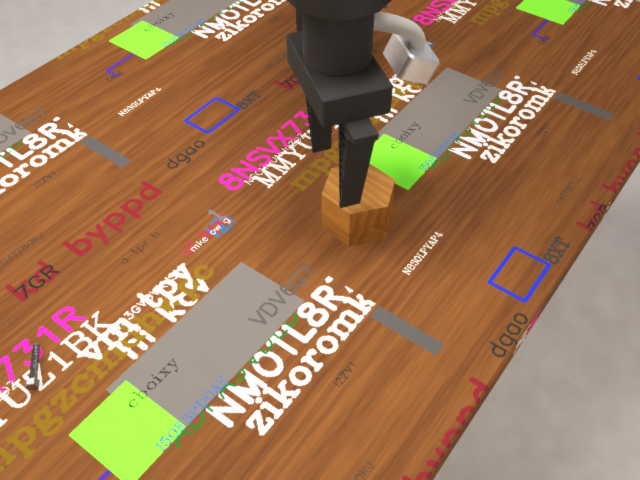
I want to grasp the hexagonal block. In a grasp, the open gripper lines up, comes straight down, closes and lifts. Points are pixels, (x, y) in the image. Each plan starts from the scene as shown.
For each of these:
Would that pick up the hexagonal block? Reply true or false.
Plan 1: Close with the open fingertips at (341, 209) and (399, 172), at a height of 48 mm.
false
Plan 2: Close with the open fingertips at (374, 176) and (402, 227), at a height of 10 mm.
false
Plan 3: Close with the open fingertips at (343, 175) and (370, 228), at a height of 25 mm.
true
